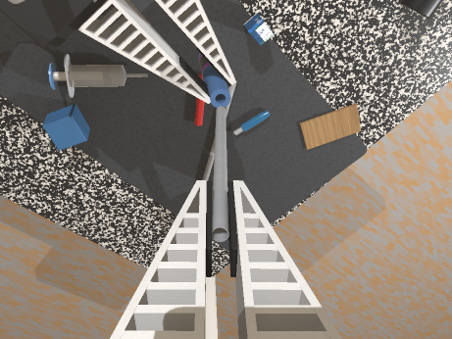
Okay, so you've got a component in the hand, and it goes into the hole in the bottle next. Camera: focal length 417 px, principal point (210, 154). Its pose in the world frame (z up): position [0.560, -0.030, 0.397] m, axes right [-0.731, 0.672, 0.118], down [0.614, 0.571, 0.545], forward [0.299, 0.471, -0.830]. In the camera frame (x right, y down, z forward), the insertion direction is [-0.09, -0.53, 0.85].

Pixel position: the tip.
(220, 110)

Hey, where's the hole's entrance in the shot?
(220, 98)

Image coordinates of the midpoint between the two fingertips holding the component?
(219, 194)

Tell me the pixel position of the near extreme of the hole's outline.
(219, 94)

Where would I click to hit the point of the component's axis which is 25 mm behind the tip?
(220, 123)

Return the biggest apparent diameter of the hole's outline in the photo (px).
11

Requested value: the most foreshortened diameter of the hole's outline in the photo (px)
10

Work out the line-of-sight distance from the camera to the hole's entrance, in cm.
28.8 cm

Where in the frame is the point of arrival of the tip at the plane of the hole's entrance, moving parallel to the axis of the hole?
(218, 103)

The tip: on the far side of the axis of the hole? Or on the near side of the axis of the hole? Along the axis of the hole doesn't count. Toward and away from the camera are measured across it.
Far side

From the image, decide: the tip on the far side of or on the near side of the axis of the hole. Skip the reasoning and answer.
Far side

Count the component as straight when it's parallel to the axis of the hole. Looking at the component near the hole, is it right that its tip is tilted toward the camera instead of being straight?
No

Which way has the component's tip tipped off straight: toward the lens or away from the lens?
Away from the lens, by 9°.

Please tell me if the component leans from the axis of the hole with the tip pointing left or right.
Right

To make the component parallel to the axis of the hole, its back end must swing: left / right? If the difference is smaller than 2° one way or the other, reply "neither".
Right

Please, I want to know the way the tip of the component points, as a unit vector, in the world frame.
[0.00, 0.21, -0.98]

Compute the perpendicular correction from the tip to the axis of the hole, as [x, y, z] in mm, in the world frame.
[-3.0, -1.7, -0.1]

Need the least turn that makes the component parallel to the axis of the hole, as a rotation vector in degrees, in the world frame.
[-10, 0, 0]

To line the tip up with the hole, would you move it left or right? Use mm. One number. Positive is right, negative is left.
1.8

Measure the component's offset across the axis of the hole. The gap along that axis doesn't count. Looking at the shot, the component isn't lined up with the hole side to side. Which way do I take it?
Right

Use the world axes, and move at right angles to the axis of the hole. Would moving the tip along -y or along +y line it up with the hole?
-y
